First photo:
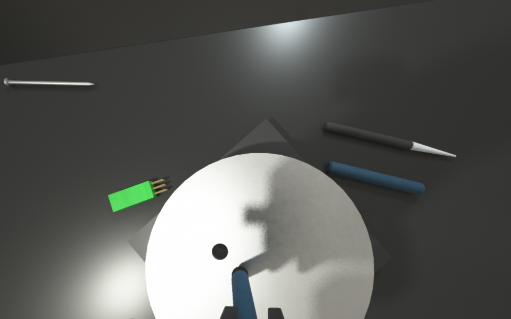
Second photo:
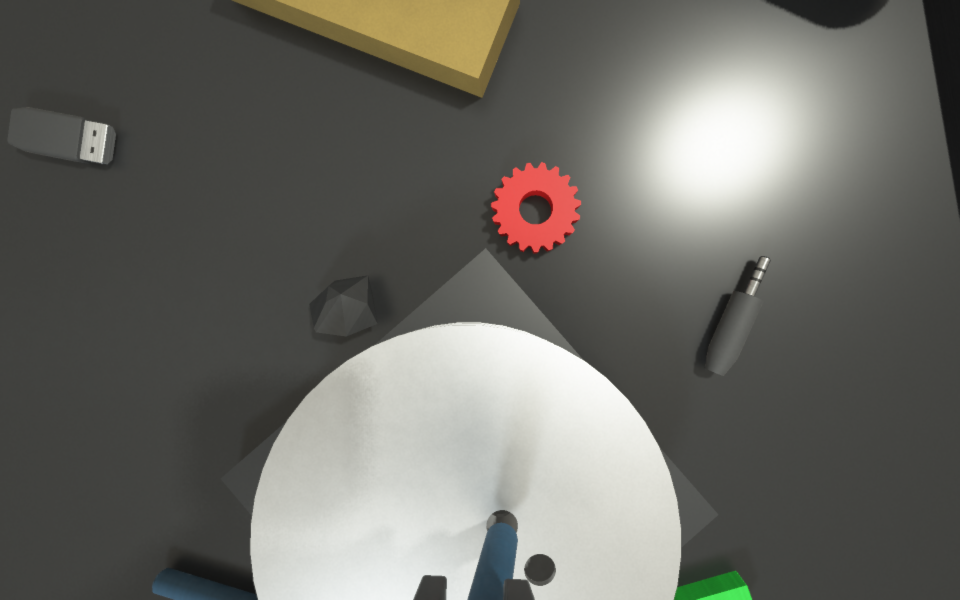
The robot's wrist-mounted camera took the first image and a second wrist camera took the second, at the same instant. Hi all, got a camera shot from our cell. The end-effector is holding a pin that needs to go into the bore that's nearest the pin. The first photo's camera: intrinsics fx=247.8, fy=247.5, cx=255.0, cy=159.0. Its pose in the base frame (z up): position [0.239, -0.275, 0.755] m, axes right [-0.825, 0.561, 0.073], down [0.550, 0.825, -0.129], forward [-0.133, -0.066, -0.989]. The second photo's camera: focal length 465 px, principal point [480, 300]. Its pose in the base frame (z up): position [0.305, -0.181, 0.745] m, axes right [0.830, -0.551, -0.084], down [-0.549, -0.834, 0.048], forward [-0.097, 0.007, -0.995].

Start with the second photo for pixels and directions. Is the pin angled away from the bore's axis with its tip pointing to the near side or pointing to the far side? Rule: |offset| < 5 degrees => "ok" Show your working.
Tip at [502, 537]
20 mm back along its center line: [494, 574]
If it were straight, that would be at [505, 579]
The difference has a component of 5.2 px to the near side
At about 4.36 px/mm, that's 5.2 / 4.36 = 1.2 mm
Its back end leans asin(1.2 / 20) = 3° that way, so its tip points to the far side
Final answer: ok

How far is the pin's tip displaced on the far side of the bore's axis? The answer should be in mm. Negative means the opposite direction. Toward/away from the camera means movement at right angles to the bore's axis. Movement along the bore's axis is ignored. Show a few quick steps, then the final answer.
The second photo: tip at [502, 537], bore at [502, 526]
The first photo: tip at [239, 277], bore at [239, 274]
Let g be the gap along the axis, d the offset away from the second photo's camera, and s the offset to the right in the second photo
s ≈ -0.3 mm
In the second photo it looks 2.8 mm out along the axis: 0.42 g + 0.91 d = 2.8
In the first photo it looks 1.3 mm out along the axis: 0.37 g - 0.9 d + 0.24 s = 1.3
Solving: g = 5.3 mm, d = 0.6 mm
Final answer: 0.6

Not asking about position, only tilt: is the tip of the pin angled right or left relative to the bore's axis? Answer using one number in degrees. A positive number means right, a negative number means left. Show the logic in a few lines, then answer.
Tip at [502, 537]
20 mm back along its center line: [494, 574]
If it were straight, that would be at [505, 579]
The difference has a component of 11.1 px left
At about 4.3 px/mm, that's 11.1 / 4.3 = 2.6 mm
Its back end leans asin(2.6 / 20) = 7° that way, so its tip points right
Final answer: 7
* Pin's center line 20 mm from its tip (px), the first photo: [242, 298]
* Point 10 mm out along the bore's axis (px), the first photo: [238, 283]
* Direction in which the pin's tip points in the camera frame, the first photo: [-0.13, 0.01, 0.99]
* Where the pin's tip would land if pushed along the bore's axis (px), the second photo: [501, 528]
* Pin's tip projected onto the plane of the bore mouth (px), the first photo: [240, 273]

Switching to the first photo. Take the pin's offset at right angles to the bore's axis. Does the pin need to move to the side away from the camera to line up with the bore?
Yes

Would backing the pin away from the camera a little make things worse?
No

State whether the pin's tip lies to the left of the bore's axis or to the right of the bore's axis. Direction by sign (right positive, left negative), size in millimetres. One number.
0.1
